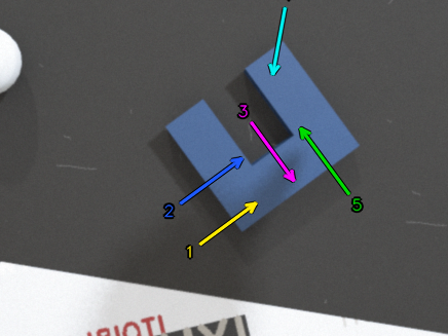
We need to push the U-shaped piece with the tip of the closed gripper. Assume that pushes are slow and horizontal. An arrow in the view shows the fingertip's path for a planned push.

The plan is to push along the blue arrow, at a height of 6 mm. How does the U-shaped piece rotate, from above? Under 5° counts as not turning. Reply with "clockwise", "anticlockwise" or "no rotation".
no rotation

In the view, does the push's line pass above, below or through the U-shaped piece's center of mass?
Through it

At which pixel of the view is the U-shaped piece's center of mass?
(265, 141)

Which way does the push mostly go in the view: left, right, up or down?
right

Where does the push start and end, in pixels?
From (181, 203) to (241, 159)
